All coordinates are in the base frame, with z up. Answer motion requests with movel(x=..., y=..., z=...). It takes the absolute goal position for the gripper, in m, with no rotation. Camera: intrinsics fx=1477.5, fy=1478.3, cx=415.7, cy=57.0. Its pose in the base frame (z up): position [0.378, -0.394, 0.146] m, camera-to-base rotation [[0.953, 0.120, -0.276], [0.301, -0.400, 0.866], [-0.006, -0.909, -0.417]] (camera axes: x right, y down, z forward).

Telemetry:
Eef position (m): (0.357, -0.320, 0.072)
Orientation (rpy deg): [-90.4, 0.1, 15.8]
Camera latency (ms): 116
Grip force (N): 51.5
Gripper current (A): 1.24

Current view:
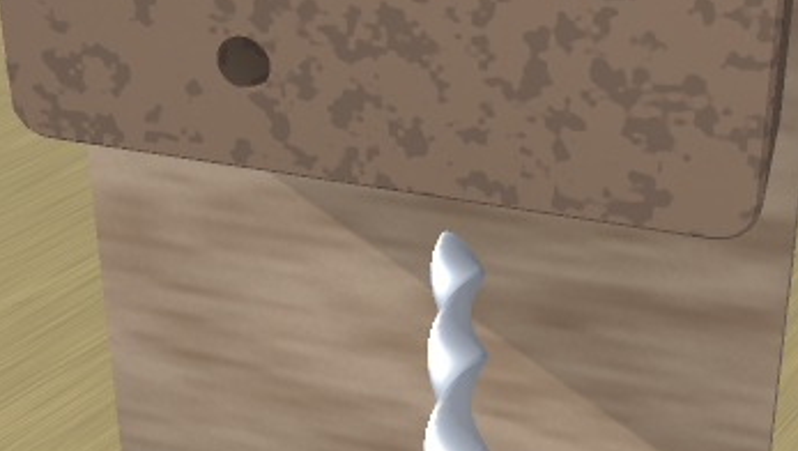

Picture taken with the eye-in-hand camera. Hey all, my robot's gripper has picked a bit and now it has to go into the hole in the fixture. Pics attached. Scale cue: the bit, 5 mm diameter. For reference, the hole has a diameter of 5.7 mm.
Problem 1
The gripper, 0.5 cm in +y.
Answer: movel(x=0.357, y=-0.315, z=0.072)
